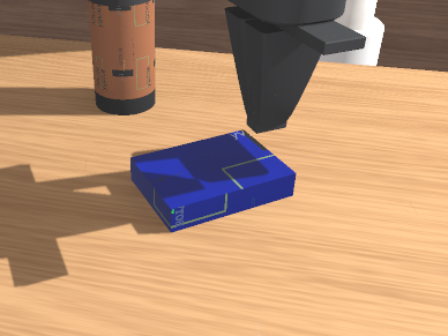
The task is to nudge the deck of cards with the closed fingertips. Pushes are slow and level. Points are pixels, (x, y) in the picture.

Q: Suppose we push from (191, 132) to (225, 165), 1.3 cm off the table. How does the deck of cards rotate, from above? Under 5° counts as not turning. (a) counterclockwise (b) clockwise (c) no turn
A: b
